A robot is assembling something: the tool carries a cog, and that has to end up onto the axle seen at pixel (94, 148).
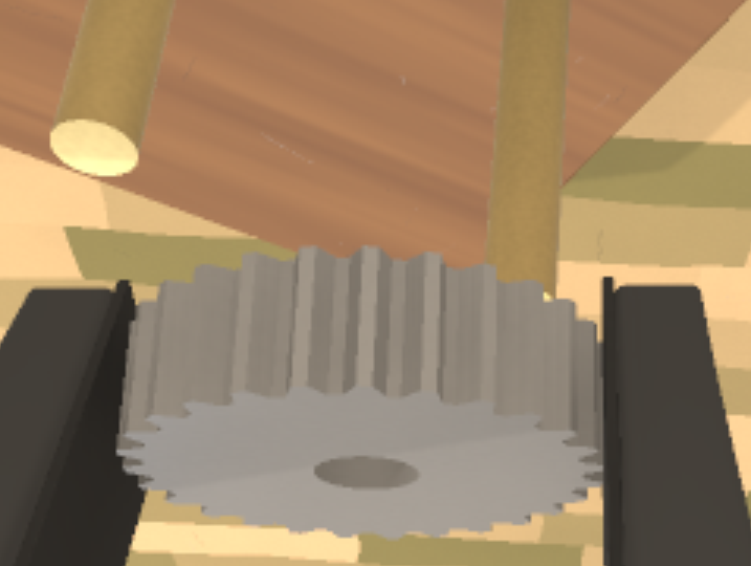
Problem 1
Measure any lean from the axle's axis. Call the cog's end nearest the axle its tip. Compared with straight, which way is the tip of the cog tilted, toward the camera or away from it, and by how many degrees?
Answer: Toward the camera, 9°
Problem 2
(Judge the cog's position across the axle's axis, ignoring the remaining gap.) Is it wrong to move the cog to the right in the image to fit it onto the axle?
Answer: Yes
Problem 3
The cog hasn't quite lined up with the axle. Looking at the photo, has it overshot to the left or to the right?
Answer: It has overshot to the right.
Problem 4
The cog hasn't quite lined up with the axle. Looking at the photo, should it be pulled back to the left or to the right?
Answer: It should be pulled back to the left.
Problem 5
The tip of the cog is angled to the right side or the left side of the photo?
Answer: It is angled to the left side.
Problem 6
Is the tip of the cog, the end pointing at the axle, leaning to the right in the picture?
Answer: No
